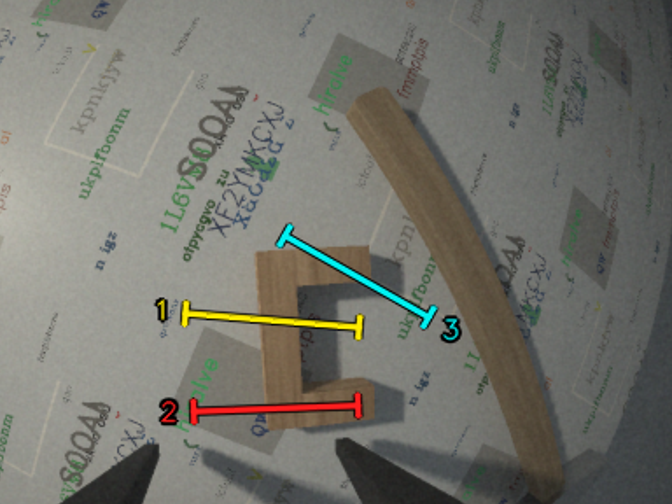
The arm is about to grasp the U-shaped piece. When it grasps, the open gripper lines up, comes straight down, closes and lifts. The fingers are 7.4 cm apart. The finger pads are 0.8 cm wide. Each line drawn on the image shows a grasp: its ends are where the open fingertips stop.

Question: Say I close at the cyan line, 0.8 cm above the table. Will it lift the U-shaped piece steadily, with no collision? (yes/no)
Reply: no
